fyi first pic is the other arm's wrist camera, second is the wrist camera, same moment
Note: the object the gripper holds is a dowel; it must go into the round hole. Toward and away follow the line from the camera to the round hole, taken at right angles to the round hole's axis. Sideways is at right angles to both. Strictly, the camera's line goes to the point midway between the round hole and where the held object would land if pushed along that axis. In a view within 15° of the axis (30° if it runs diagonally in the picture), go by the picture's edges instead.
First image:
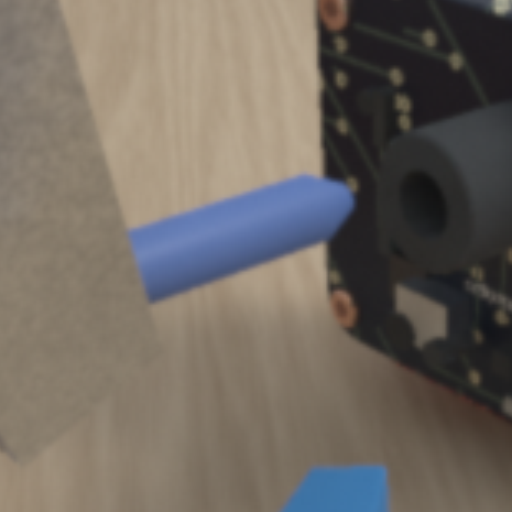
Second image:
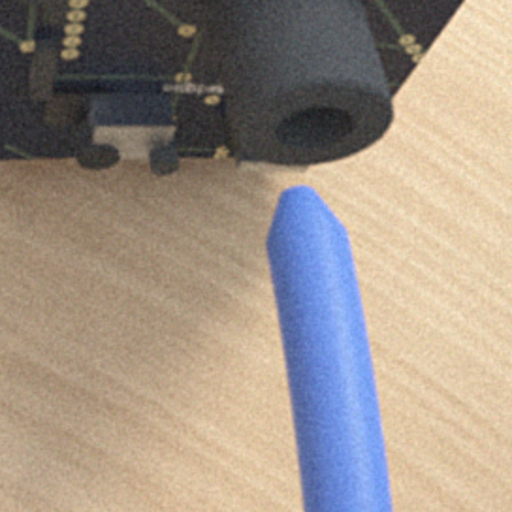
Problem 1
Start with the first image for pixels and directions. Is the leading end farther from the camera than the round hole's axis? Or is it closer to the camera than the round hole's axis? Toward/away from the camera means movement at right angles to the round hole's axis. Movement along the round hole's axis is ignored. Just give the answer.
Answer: farther
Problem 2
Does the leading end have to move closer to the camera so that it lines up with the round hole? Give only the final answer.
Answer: yes
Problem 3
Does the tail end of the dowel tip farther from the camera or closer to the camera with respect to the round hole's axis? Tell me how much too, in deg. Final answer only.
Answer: 0.0°
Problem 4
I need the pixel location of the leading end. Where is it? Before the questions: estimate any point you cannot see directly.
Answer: (343, 198)
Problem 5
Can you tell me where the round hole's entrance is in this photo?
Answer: (423, 205)
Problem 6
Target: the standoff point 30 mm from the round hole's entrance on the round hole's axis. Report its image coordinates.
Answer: (211, 281)
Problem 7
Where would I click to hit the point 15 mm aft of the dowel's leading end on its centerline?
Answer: (237, 234)
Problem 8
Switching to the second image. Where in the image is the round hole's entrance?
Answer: (315, 128)
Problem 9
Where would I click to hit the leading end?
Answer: (297, 193)
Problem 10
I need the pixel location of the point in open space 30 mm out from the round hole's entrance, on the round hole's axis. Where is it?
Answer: (373, 431)
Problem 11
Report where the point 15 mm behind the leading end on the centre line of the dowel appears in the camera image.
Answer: (326, 350)
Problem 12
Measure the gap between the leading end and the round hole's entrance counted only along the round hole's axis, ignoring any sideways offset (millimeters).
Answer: 8
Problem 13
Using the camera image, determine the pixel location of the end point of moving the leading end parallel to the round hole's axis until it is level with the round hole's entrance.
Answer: (279, 116)
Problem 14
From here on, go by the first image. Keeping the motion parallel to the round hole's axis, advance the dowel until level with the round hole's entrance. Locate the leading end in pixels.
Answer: (397, 179)
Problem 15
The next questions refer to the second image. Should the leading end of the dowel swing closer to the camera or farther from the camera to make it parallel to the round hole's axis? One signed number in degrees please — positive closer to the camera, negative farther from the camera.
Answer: 0.0
